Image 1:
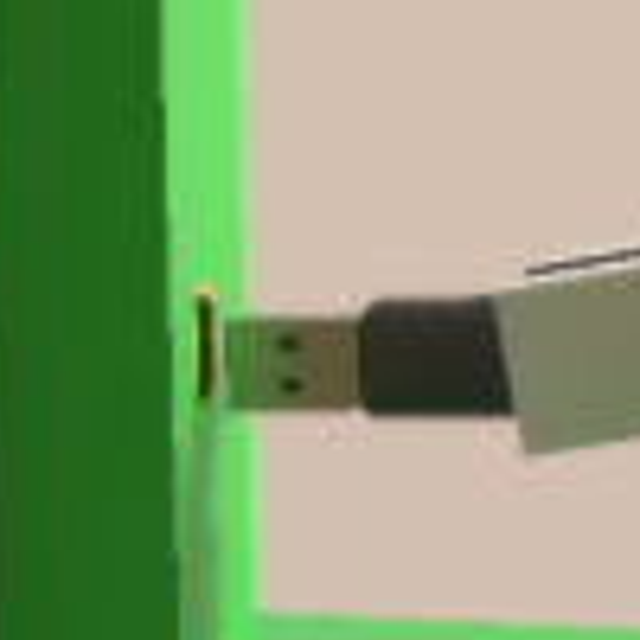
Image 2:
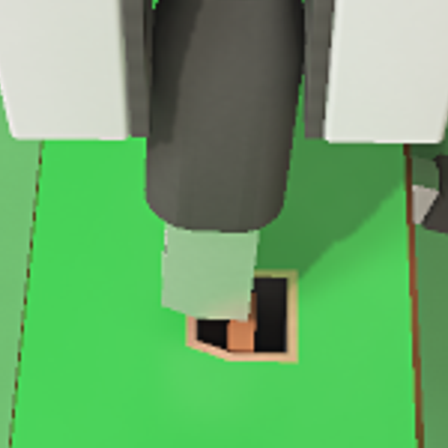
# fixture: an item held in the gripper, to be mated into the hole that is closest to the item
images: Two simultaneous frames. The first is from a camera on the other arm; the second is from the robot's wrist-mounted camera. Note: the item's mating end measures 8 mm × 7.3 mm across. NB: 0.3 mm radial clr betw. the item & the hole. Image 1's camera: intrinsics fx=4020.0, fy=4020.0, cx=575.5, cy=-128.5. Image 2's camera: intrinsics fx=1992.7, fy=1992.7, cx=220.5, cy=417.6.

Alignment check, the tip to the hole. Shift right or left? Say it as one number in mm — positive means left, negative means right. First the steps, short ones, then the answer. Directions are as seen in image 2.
Tip at (204, 284), hole at (242, 314)
Gap along the axis ≈ 1.9 mm
Pushed straight in, it lands at (204, 298)
Its miss has a component of 37.4 px left
Scale that way ≈ 11.64 px/mm
Offset = 37.4 / 11.64 = 3.2 mm
Final answer: -3.2
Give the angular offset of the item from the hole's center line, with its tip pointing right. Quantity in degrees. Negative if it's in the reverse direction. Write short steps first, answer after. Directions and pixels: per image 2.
Tip at (204, 284)
30 mm back along its center line: (230, 21)
If it were straight, that would be at (204, 19)
The difference has a component of 26.3 px right
At about 13.64 px/mm, that's 26.3 / 13.64 = 1.9 mm
Its back end leans asin(1.9 / 30) = 4° that way, so its tip points left
Final answer: -4
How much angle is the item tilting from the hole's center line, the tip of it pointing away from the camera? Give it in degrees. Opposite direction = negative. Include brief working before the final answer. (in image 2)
If it were straight, the item would be seen about 40° from end-on
It's seen about 40° from end-on
Its back end leans 40 - 40 = 0°
Final answer: 0
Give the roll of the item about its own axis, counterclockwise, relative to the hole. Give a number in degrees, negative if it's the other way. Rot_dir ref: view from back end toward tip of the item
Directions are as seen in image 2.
1
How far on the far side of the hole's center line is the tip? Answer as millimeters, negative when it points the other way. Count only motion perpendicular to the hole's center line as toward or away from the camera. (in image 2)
1.8
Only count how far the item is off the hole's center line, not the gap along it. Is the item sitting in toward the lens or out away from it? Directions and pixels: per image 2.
out
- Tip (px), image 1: (235, 361)
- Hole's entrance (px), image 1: (205, 344)
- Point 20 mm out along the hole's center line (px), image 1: (439, 339)
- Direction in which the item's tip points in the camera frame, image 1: [-0.99, 0.04, 0.16]
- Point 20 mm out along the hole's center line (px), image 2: (245, 151)
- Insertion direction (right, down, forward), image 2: [-0.01, 0.59, 0.81]
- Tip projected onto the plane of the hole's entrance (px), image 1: (213, 361)
